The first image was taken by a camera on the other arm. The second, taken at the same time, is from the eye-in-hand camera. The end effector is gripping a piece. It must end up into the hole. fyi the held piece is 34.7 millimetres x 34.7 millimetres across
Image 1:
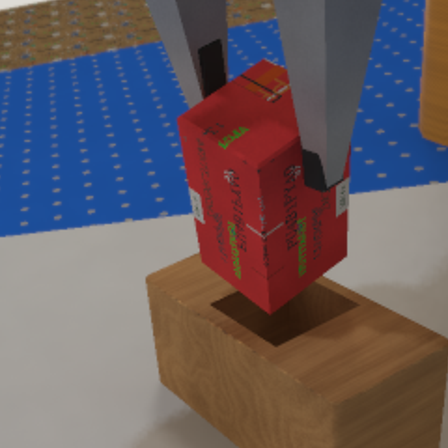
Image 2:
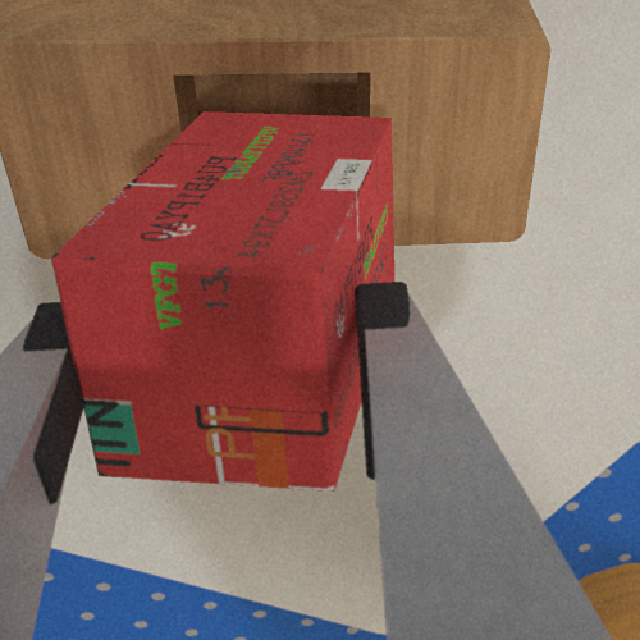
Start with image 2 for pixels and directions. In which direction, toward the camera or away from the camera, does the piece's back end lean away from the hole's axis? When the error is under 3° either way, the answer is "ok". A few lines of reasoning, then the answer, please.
Tip at (304, 202)
50 mm back along its center line: (231, 328)
If it were straight, that would be at (315, 388)
The difference has a component of 51.4 px toward the camera
At about 4.79 px/mm, that's 51.4 / 4.79 = 10.7 mm
Its back end leans asin(10.7 / 50) = 12° that way, so its tip points away from the camera
Answer: toward
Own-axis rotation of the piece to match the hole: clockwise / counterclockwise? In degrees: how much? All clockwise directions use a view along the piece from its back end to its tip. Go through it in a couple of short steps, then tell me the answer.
Across its tip, its midline runs from (220, 199) to (389, 206)
Matched to the hole, that would run from (219, 195) to (389, 210)
So it's rolled about 3° counterclockwise
Answer: 3° clockwise
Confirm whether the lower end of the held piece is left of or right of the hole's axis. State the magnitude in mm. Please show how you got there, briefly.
Tip at (304, 202), hole at (278, 157)
Gap along the axis ≈ 15.9 mm
Pushed straight in, it lands at (301, 157)
Its miss has a component of 23.0 px right
Scale that way ≈ 4.98 px/mm
Offset = 23.0 / 4.98 = 4.6 mm
Answer: 4.6 mm right
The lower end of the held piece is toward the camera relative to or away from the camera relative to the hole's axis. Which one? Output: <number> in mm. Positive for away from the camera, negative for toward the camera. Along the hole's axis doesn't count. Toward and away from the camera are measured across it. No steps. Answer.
0.0
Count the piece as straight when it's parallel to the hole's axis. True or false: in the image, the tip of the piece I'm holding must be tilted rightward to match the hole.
False
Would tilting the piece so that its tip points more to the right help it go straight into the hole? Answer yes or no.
no
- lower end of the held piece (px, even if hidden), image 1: (272, 261)
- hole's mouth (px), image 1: (282, 304)
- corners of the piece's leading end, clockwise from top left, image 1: (205, 263), (274, 213), (342, 258), (270, 313)
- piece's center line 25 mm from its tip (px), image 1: (268, 209)
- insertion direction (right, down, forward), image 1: [0.18, 0.81, 0.56]
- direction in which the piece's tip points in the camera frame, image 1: [0.25, 0.58, 0.78]
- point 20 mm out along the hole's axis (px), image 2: (280, 215)
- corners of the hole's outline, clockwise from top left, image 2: (172, 75), (370, 72), (369, 229), (195, 235)
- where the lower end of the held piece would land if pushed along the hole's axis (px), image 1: (273, 299)
